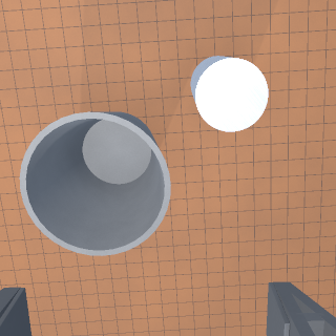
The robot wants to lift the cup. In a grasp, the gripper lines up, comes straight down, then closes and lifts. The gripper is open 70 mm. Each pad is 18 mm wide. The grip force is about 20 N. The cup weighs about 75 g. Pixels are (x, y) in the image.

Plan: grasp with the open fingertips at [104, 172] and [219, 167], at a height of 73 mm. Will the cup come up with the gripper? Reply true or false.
true
